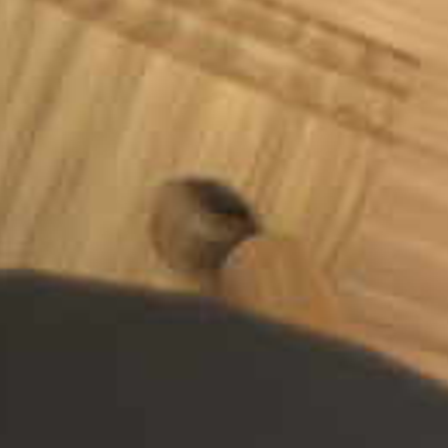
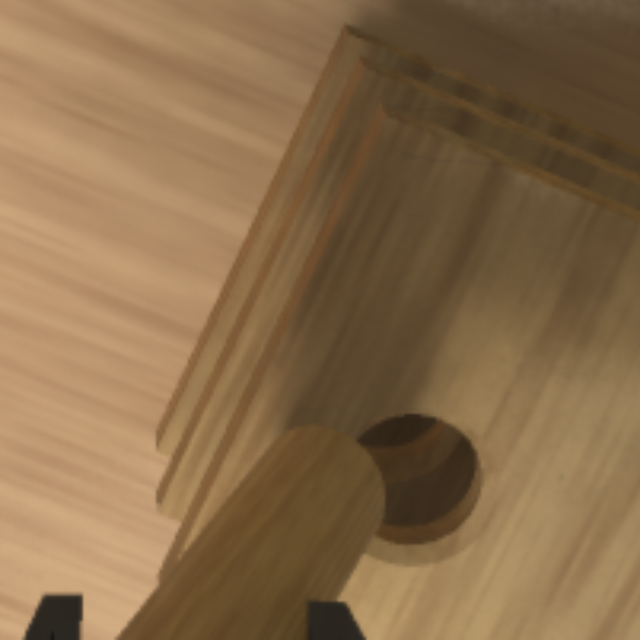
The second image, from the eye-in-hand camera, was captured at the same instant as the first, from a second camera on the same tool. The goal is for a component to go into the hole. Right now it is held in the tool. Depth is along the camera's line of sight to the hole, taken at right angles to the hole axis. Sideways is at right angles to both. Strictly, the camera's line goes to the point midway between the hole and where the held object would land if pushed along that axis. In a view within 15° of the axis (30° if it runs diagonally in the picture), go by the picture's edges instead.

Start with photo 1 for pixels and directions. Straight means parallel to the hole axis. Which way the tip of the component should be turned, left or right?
It should be turned to the right.

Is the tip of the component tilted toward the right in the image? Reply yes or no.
no

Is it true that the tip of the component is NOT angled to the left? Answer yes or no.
no

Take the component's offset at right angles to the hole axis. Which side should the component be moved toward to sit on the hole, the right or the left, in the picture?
left
